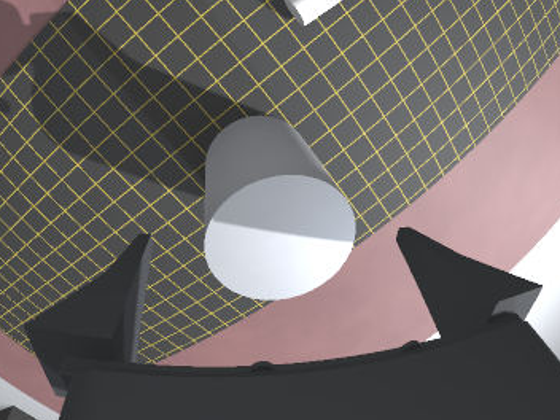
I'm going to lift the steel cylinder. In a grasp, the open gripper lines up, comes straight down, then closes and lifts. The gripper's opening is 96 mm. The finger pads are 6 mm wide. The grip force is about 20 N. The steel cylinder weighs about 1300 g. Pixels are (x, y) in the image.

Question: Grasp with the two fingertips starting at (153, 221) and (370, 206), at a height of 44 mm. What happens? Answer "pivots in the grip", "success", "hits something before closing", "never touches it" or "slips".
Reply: success
